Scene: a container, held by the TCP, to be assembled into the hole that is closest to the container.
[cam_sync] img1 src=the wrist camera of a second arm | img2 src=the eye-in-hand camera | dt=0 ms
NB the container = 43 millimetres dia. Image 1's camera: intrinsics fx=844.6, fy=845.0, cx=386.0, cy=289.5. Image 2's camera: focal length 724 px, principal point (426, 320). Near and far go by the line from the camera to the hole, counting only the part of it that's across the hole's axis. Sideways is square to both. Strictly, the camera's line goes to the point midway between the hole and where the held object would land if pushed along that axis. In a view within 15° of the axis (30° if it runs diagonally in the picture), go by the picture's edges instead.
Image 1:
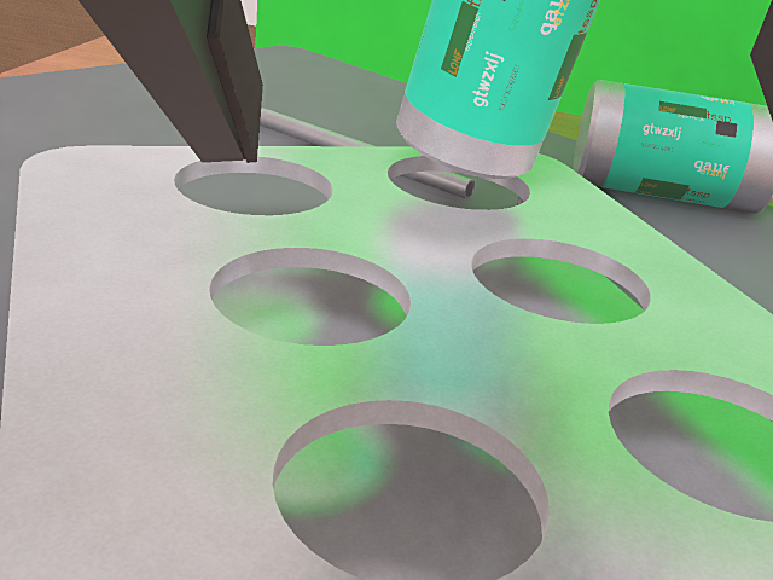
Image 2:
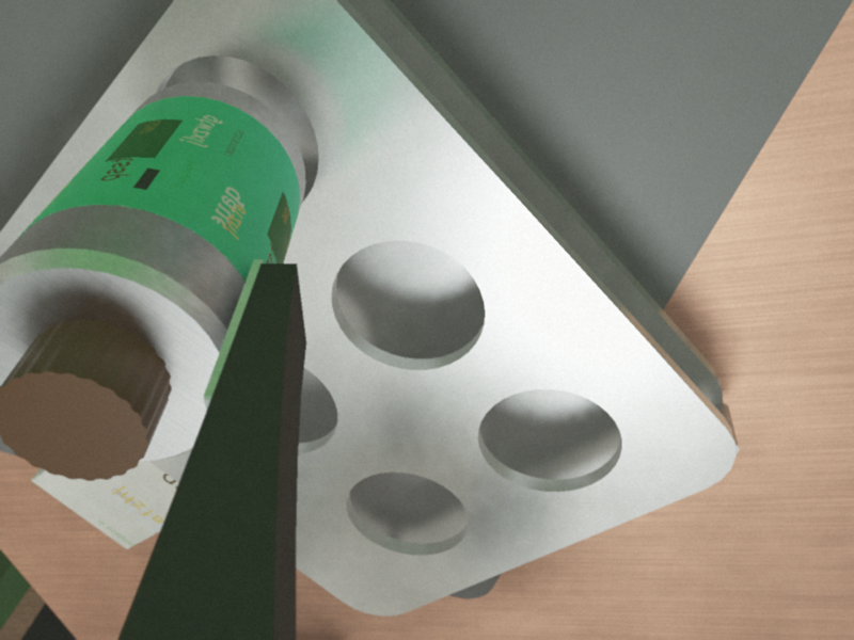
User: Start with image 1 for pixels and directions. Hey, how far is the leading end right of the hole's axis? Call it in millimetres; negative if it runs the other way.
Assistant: -0.4

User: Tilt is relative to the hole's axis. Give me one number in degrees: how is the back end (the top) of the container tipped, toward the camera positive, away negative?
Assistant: +3.0°

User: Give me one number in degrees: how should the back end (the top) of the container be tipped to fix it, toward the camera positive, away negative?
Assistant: -3.0°

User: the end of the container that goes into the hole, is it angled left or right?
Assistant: left

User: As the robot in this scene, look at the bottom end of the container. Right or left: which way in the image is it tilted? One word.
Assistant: left

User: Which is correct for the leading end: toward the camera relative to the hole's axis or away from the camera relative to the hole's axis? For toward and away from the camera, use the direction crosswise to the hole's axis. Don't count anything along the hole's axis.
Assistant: toward

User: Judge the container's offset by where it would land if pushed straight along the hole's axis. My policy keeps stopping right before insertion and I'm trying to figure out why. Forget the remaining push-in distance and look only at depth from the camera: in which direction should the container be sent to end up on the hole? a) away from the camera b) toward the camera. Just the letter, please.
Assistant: a

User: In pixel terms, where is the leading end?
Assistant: (463, 147)

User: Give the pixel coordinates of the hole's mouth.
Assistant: (458, 180)

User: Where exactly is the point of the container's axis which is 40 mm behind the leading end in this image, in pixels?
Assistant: (509, 15)

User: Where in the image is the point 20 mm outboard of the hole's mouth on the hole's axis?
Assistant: (469, 117)

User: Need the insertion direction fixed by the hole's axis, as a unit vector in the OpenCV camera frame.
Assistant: [-0.12, 0.88, 0.47]

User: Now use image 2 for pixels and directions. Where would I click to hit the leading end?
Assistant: (217, 168)

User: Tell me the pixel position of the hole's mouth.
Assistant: (234, 145)

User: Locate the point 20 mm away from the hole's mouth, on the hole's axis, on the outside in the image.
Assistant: (201, 178)

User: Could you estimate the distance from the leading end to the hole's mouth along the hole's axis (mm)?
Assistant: 11.2 mm

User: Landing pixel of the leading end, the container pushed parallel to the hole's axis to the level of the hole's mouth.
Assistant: (235, 150)

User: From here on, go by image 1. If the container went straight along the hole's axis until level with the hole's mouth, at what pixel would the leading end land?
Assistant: (457, 182)

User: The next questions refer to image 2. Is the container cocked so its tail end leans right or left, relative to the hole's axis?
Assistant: right

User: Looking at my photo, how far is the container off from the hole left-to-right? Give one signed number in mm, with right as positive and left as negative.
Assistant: +1.0 mm

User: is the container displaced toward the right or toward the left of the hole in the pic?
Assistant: toward the right
